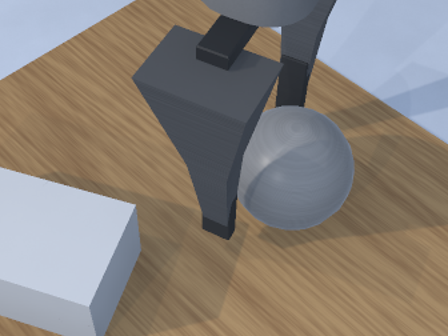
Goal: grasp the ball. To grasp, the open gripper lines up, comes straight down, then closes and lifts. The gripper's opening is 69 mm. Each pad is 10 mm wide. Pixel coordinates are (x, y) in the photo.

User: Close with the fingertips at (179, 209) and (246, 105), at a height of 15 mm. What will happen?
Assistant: The fingers miss it, and close on air.
